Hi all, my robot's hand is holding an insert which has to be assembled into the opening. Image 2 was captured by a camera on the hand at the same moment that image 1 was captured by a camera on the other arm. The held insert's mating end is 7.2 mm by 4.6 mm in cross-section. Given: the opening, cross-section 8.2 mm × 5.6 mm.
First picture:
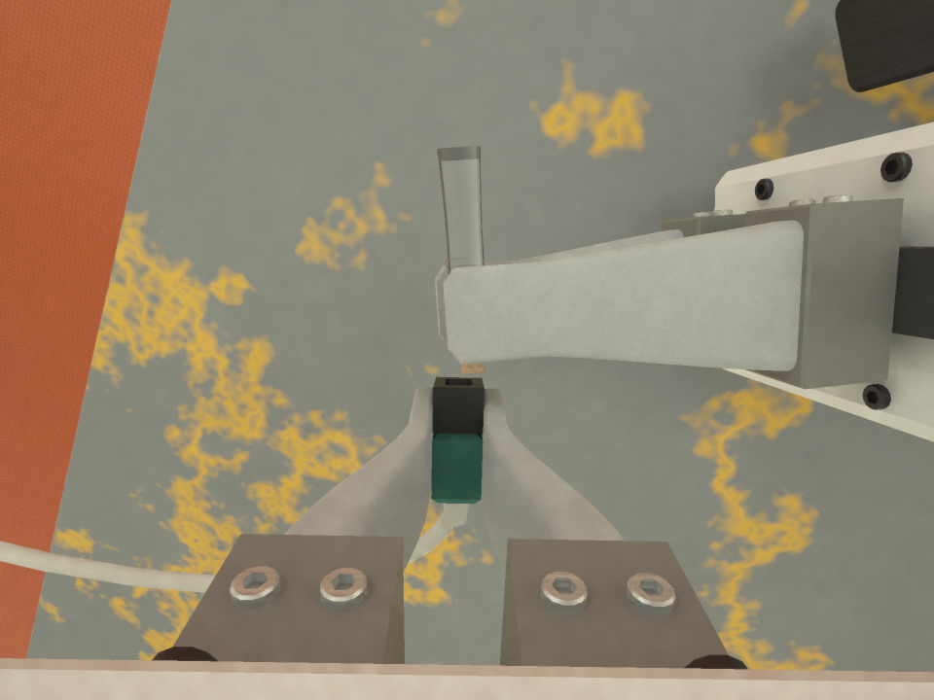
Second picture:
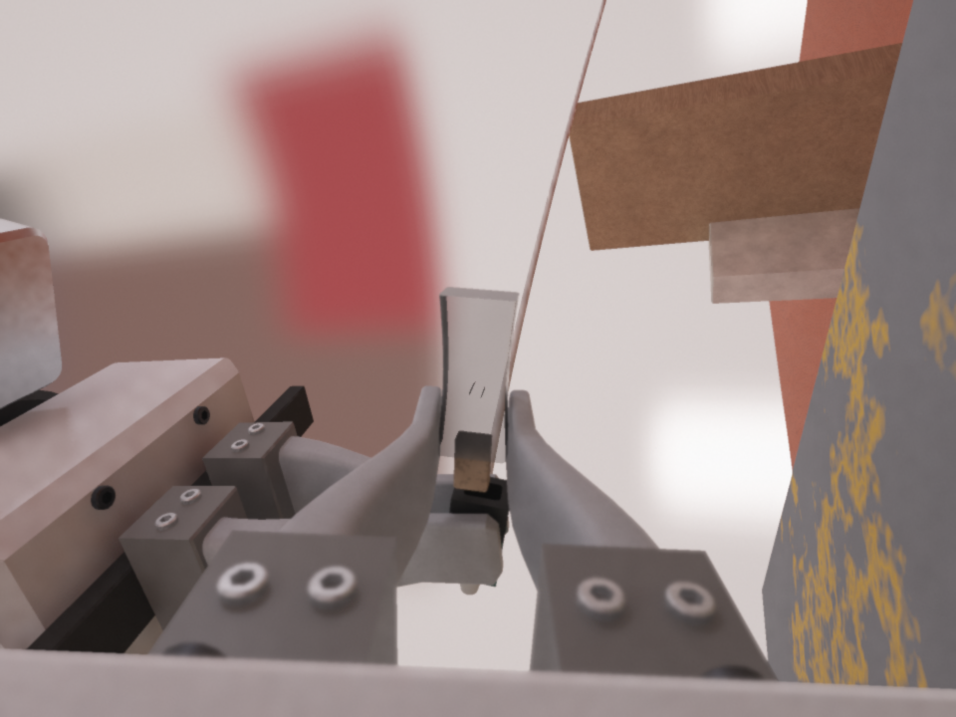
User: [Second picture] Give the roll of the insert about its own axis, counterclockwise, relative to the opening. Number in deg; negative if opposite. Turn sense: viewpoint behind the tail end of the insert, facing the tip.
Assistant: -1.2

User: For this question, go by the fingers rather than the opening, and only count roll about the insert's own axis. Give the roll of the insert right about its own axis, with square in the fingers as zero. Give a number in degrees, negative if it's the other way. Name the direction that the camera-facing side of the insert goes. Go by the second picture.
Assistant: -8.9

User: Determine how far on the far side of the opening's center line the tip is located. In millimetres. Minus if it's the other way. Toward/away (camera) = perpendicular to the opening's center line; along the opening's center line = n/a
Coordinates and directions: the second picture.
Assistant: -3

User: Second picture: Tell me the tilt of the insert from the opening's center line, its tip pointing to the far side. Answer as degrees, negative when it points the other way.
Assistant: -5.4

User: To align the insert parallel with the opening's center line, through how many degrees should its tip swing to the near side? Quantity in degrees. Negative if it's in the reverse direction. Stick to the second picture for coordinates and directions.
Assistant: -5.4

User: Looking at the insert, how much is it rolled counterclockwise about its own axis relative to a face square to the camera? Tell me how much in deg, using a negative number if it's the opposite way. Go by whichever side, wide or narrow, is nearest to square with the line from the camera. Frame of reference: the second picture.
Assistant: -8.8

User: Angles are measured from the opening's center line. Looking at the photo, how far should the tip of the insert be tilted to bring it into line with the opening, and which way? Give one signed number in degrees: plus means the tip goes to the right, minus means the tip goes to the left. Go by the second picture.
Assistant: -4.4°

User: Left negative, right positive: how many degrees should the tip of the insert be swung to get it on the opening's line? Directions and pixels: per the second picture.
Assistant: -4.4°

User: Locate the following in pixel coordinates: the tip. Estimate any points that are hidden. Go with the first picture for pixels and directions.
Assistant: x=473, y=369

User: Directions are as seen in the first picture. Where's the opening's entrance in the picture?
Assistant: x=458, y=382

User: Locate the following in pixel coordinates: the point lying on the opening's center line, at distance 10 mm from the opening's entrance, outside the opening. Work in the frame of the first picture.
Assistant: x=460, y=333

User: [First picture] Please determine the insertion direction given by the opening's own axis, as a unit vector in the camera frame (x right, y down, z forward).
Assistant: [-0.02, 0.99, 0.11]

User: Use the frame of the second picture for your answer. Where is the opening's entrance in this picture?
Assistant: x=483, y=489

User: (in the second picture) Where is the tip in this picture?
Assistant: x=471, y=484

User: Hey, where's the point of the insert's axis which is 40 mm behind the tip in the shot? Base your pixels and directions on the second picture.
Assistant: x=479, y=300

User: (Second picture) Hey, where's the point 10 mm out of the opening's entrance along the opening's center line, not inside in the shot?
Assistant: x=488, y=452

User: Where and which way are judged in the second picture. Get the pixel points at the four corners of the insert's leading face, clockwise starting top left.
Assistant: x=457, y=476, x=490, y=480, x=486, y=492, x=452, y=488

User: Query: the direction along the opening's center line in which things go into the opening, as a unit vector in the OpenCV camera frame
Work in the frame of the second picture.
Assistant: [-0.11, 0.89, 0.43]

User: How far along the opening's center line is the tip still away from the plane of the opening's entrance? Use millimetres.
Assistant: 3 mm

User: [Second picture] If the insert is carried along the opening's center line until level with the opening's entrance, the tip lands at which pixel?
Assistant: x=470, y=495

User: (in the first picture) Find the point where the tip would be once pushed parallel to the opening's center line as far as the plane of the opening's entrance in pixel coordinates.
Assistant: x=472, y=384

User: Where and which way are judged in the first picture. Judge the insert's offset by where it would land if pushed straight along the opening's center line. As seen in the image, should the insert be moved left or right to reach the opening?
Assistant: Left
